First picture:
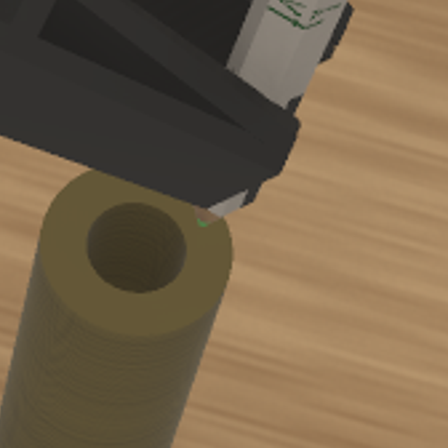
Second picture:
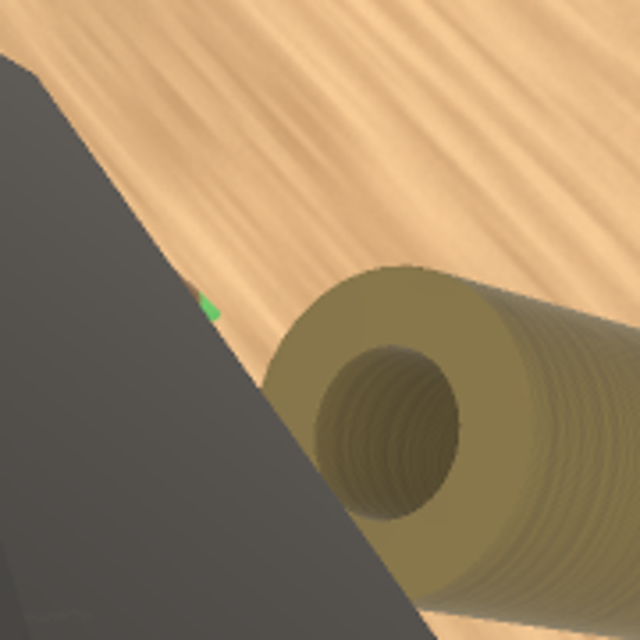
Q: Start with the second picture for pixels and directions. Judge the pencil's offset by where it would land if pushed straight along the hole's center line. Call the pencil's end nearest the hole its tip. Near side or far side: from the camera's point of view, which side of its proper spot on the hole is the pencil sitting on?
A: Far side

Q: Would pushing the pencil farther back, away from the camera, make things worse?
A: Yes

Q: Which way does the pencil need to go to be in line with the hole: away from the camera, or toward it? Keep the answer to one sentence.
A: It needs to go toward the camera.

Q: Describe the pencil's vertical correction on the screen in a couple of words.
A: Move it down

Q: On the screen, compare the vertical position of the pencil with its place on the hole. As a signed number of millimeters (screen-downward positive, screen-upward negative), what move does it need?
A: +4.2 mm

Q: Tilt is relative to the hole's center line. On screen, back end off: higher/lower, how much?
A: Higher, 4°
